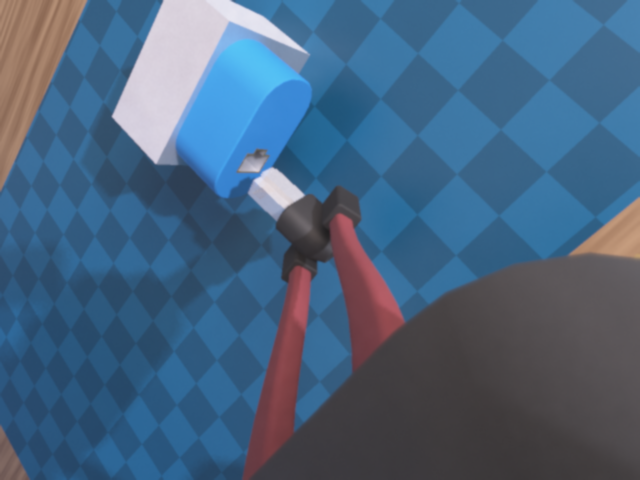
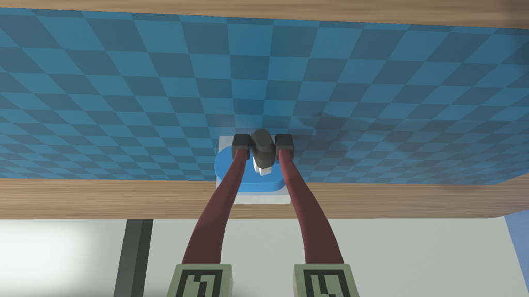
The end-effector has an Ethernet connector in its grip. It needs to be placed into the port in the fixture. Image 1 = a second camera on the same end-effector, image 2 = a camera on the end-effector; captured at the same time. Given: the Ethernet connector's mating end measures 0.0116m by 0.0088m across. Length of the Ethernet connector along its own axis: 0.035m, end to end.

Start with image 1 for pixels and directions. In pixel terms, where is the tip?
(262, 180)
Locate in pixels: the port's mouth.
(253, 163)
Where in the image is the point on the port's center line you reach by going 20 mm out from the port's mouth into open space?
(289, 199)
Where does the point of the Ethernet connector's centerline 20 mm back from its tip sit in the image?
(303, 220)
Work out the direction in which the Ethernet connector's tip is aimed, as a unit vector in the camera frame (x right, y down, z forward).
[-0.71, -0.67, 0.19]
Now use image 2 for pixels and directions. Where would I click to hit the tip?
(263, 166)
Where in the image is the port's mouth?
(264, 162)
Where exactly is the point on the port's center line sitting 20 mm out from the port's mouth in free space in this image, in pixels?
(263, 151)
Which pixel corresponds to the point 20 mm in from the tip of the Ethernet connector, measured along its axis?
(263, 151)
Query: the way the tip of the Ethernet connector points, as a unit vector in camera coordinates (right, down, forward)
[0.00, 0.50, 0.86]
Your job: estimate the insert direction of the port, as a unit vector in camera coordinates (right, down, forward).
[0.04, 0.39, 0.92]
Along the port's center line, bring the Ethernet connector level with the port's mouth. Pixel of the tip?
(263, 172)
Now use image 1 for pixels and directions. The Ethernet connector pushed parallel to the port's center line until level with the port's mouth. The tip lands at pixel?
(241, 160)
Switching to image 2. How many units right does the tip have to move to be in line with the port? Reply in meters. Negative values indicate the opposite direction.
0.0015
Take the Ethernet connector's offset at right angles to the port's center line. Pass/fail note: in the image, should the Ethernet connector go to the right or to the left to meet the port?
To the right
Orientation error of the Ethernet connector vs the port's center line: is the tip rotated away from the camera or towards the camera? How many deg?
7° towards
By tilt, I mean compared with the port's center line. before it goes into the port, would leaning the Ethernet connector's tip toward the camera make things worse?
yes
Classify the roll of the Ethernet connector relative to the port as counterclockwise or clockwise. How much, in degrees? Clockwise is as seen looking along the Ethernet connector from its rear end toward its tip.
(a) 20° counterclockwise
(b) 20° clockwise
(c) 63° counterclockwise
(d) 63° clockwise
a
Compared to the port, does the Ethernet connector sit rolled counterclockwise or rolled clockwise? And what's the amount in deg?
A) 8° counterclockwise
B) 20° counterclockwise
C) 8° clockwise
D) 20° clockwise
B
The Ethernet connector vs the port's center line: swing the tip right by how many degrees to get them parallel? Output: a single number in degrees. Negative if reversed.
3
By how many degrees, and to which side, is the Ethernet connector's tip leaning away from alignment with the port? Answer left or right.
3 degrees, left
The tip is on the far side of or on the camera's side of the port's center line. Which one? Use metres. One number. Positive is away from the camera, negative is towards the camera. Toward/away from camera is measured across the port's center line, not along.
-0.0072
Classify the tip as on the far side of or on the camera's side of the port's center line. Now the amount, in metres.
0.0072 m to the camera's side
